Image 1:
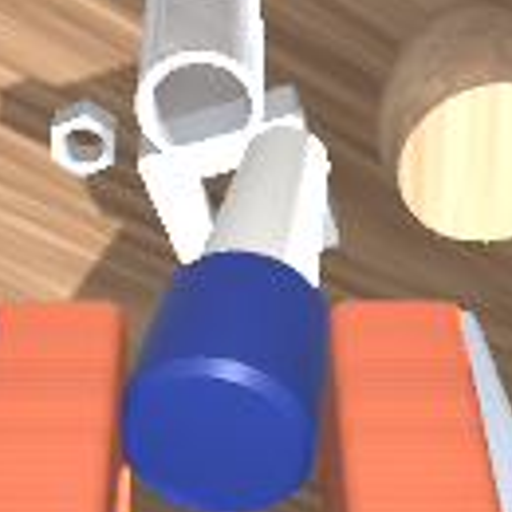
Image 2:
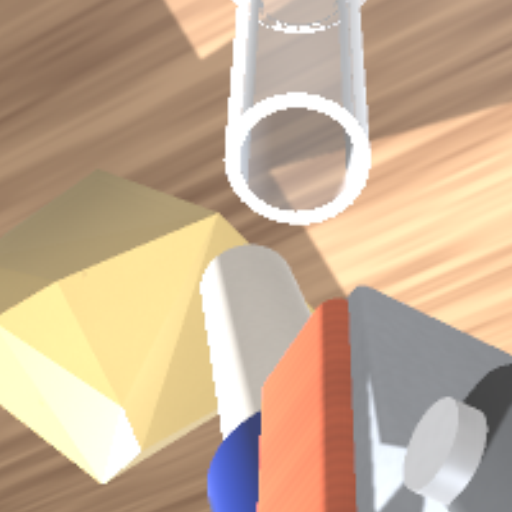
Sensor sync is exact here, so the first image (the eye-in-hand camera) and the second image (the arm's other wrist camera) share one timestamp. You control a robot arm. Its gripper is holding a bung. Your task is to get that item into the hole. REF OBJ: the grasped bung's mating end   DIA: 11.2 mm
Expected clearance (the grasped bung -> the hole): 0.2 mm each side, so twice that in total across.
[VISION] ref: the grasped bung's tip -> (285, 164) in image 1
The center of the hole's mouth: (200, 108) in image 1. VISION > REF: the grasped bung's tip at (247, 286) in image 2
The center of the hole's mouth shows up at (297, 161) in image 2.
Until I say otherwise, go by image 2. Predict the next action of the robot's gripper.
Swing the bung's rear end 10° to the left and 5° away from the viewer, pivoting on its tip. Move the bung 0.0045 m to the right and 0.0080 m toward the viewer. Then push it straight in.

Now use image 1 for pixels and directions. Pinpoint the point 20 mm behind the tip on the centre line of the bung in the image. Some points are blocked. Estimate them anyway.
(259, 263)

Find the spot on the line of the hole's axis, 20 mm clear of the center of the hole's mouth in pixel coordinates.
(197, 216)

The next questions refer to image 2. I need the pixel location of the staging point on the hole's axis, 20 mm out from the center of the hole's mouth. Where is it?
(296, 276)

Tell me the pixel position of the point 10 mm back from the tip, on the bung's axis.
(263, 340)

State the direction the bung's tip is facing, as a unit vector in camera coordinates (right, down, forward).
[-0.18, -0.62, 0.77]

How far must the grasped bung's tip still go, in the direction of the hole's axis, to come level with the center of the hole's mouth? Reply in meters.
0.0102 m

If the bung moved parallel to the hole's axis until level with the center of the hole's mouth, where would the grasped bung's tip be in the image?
(250, 228)

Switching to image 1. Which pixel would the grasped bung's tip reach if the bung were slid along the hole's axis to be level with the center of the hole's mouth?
(282, 112)
